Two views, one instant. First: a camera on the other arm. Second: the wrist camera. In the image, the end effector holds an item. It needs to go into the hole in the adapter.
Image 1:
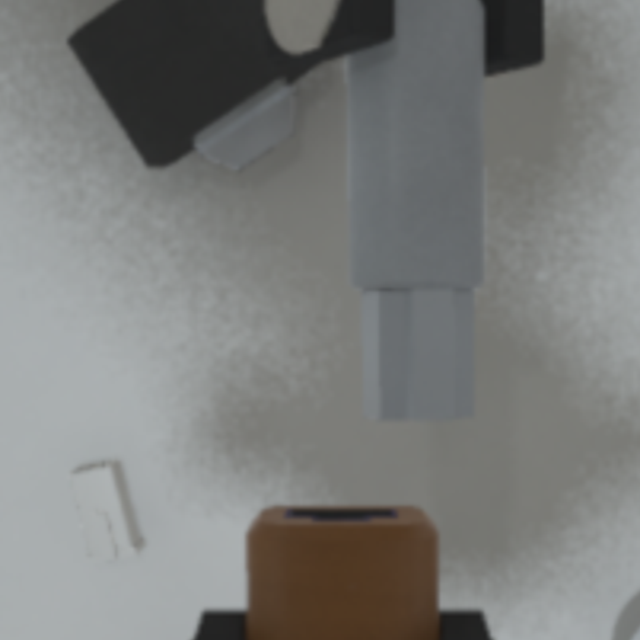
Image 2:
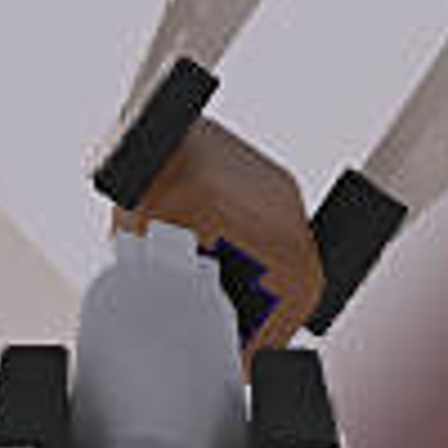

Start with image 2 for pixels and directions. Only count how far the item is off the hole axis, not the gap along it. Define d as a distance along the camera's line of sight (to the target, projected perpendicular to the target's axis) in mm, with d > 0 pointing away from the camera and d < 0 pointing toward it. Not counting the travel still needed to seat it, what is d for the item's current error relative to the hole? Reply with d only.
-7
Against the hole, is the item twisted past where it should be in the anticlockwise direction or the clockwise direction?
anticlockwise
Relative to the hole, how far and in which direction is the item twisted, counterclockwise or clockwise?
It's twisted 16° counterclockwise.
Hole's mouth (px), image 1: (341, 513)
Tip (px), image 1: (418, 418)
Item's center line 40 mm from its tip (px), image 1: (415, 68)
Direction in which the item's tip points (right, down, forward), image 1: [0.01, 1.00, 0.09]
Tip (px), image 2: (157, 271)
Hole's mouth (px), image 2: (212, 296)
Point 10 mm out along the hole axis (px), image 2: (214, 326)
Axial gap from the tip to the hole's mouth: 12 mm
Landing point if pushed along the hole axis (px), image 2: (158, 239)
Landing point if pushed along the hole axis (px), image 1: (417, 516)
